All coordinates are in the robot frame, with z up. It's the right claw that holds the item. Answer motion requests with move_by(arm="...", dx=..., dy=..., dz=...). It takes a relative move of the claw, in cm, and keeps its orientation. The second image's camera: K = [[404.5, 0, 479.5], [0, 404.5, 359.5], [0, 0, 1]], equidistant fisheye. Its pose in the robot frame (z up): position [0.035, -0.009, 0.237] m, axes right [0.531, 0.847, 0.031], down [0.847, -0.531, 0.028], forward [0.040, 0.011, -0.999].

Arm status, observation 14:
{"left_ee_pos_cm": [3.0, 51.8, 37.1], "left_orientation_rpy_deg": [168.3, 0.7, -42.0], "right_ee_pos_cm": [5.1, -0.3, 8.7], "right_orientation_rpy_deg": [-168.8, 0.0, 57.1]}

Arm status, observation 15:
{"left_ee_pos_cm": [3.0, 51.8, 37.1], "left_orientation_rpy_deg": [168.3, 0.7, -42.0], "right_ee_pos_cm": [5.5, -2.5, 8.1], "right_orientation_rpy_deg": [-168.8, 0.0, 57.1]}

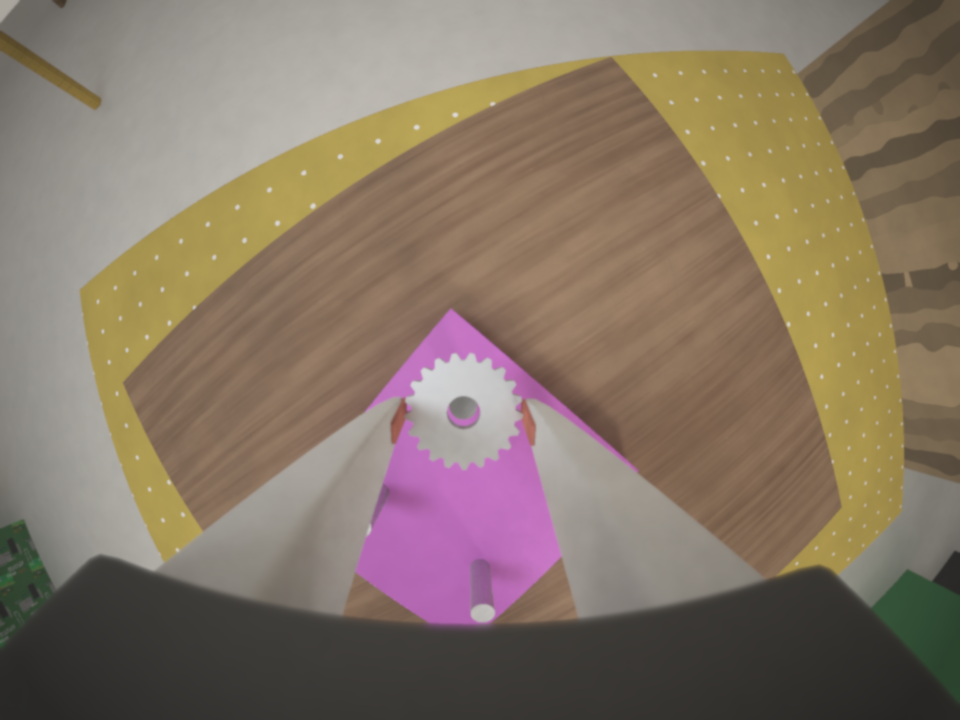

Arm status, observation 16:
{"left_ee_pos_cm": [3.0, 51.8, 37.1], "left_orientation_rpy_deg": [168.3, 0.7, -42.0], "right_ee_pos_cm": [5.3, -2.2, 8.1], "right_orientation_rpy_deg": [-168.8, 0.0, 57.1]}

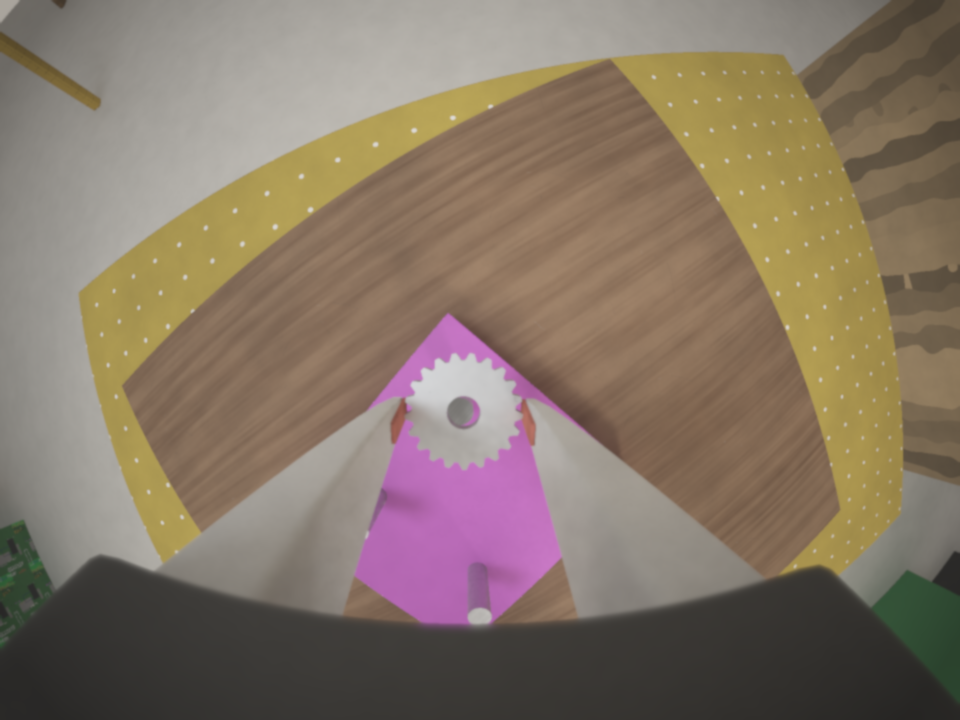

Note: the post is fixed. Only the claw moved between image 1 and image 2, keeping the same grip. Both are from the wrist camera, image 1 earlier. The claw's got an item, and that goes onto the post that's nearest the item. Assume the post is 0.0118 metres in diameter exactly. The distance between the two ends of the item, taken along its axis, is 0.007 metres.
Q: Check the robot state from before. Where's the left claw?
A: [3.0, 51.8, 37.1]
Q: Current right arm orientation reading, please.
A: [-168.8, 0.0, 57.1]
